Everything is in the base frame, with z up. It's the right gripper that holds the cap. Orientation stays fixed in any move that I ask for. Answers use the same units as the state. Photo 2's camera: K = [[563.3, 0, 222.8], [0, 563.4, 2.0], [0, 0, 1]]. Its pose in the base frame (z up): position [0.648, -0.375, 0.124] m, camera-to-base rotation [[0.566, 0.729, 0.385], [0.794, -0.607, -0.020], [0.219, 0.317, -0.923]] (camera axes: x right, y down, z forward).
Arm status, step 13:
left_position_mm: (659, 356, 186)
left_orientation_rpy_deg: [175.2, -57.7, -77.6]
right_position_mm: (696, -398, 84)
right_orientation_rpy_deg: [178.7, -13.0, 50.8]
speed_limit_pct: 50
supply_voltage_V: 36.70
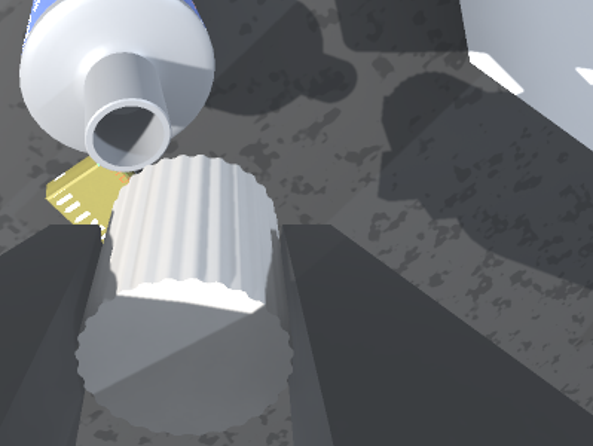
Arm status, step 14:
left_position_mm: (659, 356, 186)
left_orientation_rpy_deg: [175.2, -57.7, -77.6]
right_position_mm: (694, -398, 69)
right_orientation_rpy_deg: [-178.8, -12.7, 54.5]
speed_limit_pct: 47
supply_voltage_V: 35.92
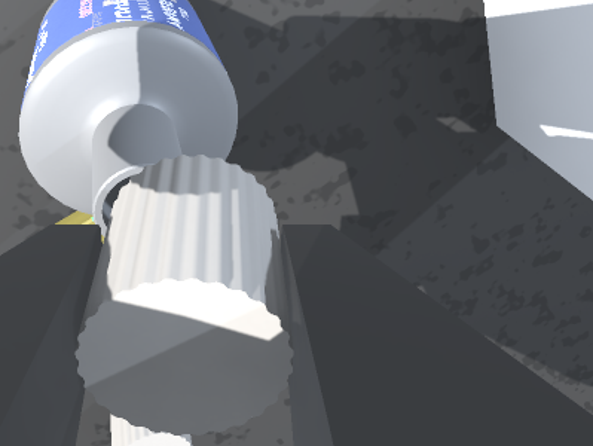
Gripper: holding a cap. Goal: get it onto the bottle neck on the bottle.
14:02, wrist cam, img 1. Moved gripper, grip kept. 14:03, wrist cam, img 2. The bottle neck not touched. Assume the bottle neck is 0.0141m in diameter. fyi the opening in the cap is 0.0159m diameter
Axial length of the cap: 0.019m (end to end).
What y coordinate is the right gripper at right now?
-398 mm
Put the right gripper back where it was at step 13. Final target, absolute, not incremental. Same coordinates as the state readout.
(696, -398, 84)
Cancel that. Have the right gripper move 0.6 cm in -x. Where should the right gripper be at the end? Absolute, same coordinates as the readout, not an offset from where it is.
(688, -398, 69)
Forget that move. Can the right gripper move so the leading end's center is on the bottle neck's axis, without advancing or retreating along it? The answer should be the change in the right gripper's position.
(-2, -6, 0)
